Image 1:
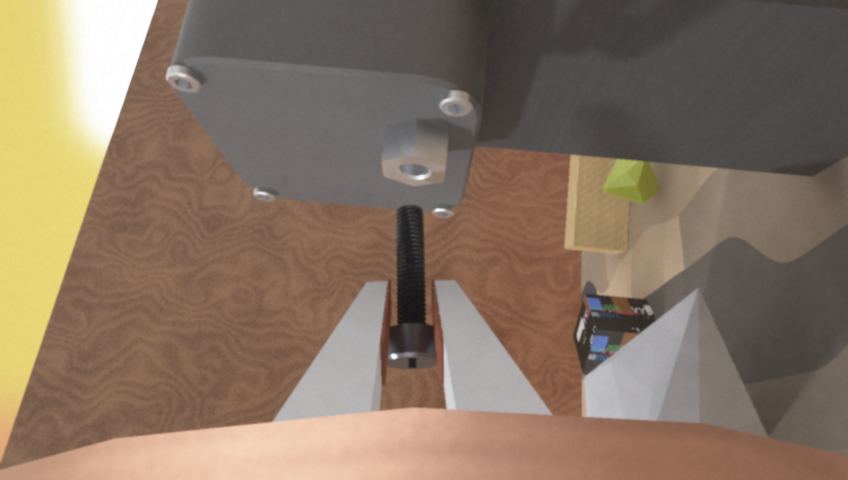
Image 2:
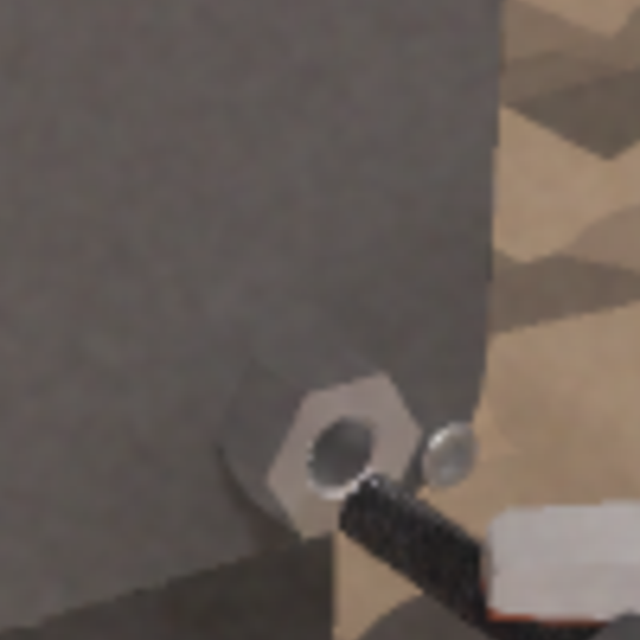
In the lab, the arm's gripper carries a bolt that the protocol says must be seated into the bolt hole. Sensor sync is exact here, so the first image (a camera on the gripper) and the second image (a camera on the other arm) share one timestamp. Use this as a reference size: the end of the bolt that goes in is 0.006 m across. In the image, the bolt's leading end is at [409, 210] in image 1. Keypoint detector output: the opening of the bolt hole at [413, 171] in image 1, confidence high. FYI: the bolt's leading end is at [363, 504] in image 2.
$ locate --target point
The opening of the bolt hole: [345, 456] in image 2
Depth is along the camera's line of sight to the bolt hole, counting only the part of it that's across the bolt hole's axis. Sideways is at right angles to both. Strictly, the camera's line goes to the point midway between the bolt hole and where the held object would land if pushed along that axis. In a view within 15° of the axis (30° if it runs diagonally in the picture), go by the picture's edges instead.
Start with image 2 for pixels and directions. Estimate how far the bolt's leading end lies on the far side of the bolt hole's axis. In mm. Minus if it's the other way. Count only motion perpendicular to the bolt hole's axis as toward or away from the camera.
-3
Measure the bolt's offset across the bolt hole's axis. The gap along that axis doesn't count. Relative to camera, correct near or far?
Far
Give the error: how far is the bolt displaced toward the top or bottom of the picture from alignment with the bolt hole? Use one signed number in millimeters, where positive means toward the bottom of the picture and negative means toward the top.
+2 mm
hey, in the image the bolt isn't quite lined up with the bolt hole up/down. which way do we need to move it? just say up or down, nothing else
up
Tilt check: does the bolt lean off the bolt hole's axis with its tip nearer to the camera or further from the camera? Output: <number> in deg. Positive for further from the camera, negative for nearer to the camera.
-11
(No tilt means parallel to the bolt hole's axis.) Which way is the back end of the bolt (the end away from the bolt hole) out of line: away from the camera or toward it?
Away from the camera
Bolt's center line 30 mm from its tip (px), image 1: [412, 348]
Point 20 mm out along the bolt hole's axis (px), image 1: [403, 261]
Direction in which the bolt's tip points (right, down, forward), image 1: [-0.03, -0.90, 0.44]
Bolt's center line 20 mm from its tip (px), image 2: [543, 629]
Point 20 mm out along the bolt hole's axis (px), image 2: [491, 560]
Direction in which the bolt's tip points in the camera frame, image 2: [-0.65, -0.50, 0.57]
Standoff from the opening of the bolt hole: 8 mm
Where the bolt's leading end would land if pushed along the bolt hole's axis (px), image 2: [310, 466]
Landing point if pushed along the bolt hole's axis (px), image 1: [413, 178]
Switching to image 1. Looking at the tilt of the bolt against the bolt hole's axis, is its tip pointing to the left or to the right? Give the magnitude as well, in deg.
Left, 6°
